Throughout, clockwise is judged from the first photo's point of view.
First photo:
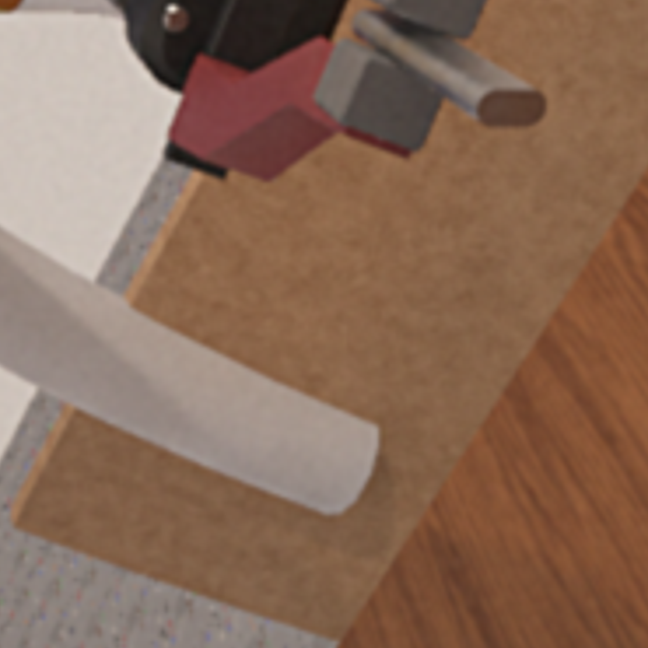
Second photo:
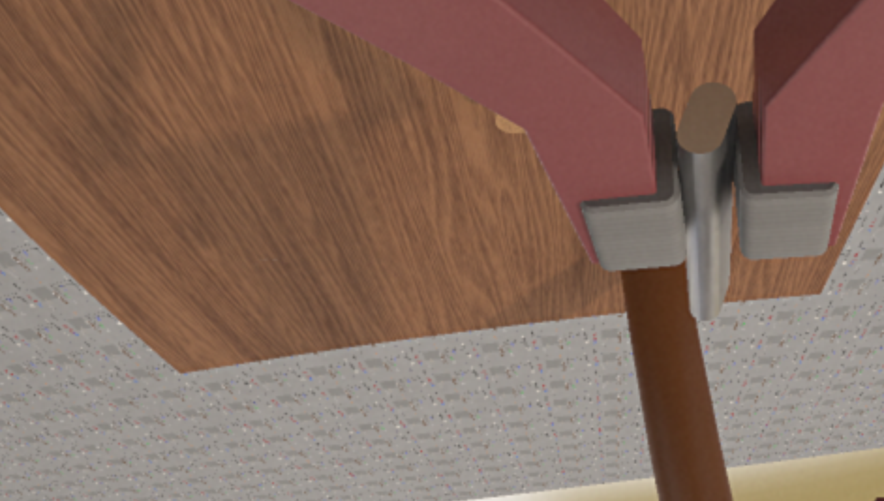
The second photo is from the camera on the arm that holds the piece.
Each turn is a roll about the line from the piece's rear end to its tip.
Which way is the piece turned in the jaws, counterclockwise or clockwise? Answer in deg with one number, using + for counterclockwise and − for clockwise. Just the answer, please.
21

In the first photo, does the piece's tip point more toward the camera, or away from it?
toward
